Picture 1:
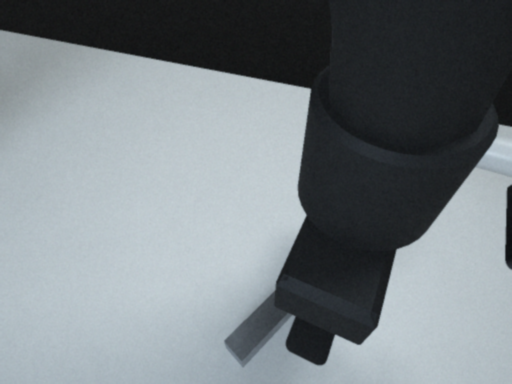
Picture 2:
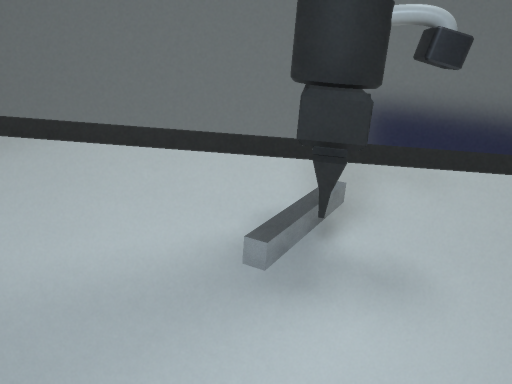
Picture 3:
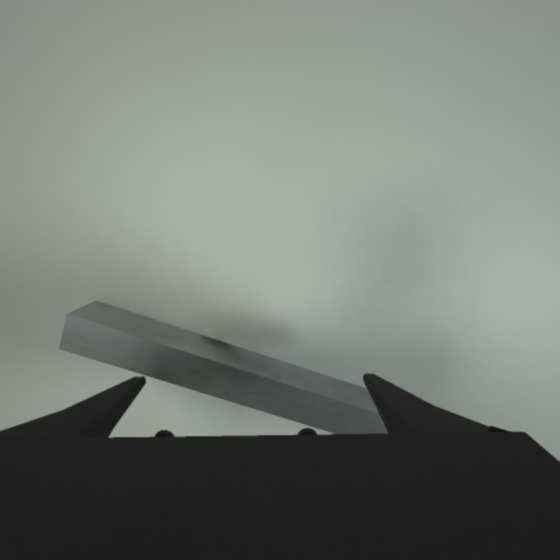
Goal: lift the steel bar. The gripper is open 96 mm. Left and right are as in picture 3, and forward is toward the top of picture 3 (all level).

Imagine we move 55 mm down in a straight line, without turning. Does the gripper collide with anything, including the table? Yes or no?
Yes
